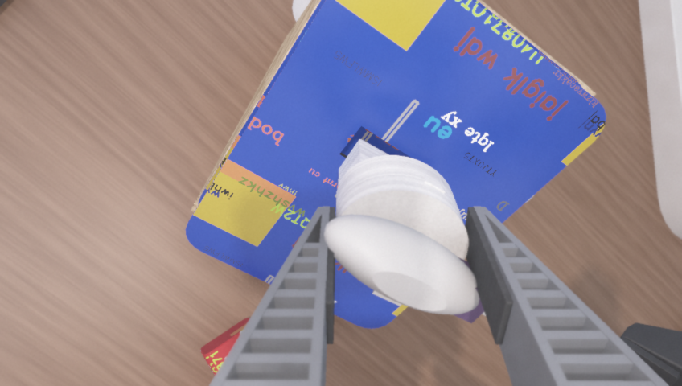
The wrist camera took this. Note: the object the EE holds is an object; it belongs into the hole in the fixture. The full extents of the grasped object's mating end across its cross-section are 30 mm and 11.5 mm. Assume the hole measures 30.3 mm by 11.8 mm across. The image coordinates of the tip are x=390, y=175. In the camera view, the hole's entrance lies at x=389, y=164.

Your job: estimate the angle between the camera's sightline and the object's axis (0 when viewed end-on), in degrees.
30°

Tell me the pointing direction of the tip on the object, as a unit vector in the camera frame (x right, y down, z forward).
[0.01, -0.53, 0.85]

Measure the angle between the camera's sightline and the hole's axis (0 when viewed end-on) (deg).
31°

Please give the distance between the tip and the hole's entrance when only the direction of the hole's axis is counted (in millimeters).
6.0 mm

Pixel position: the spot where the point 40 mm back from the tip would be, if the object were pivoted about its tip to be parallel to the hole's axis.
x=400, y=267

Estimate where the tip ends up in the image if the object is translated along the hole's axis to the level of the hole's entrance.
x=389, y=164

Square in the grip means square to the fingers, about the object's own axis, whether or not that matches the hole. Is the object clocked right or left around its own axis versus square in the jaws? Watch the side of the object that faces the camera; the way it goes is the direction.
right

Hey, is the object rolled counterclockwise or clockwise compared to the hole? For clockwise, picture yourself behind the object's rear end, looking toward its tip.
counterclockwise

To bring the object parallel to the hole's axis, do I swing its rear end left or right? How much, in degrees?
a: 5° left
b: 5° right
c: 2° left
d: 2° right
c

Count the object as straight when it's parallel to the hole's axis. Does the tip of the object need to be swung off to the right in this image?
Yes.

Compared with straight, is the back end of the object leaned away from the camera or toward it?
Toward the camera

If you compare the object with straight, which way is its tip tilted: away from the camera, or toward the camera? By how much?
Away from the camera, 2 degrees
